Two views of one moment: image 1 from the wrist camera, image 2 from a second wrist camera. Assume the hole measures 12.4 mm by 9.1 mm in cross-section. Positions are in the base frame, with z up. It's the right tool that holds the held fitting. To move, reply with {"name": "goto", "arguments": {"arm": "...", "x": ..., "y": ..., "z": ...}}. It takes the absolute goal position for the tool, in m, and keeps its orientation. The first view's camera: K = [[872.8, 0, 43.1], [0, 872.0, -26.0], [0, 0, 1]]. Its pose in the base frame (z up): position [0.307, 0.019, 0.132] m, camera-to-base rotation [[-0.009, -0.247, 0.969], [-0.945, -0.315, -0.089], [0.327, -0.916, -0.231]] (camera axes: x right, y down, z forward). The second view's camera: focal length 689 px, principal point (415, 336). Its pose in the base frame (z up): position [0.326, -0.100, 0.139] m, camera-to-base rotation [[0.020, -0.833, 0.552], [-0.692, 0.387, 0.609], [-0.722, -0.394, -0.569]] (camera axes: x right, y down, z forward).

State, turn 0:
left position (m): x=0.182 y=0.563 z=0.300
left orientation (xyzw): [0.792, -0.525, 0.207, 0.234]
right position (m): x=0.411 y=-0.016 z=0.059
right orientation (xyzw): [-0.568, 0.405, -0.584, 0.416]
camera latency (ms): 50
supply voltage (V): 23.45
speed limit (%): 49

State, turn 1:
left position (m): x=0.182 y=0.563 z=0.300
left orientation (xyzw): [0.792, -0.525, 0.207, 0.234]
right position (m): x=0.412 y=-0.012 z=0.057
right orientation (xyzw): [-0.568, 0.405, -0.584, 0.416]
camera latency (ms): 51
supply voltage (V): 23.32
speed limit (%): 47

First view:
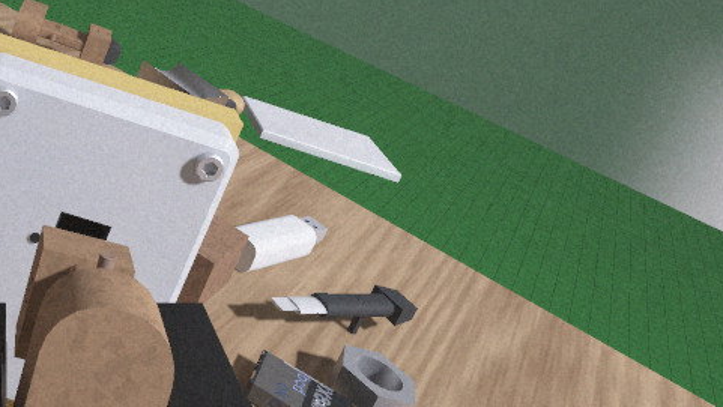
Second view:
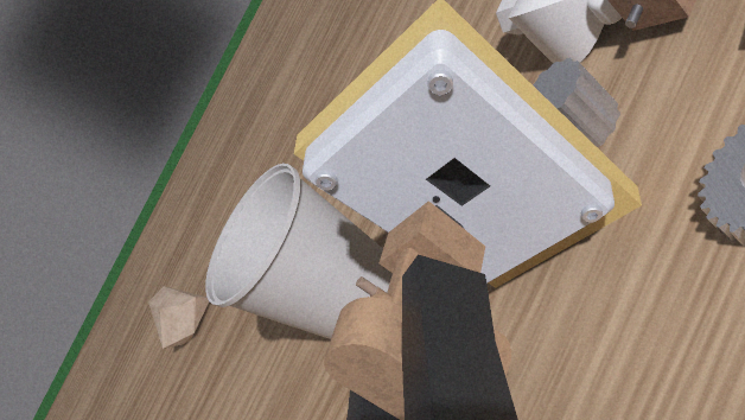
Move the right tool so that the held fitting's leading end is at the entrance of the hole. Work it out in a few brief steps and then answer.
Now at x=0.412 y=-0.012 z=0.057
Move by x=0.014 y=-0.003 z=-0.003
x: 0.412 + 0.014 = 0.426
y: -0.012 - 0.003 = -0.015
z: 0.057 - 0.003 = 0.054
Answer: {"name": "goto", "arguments": {"arm": "right", "x": 0.426, "y": -0.015, "z": 0.054}}

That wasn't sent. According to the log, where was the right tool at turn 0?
x=0.411 y=-0.016 z=0.059

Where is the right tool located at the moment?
x=0.412 y=-0.012 z=0.057
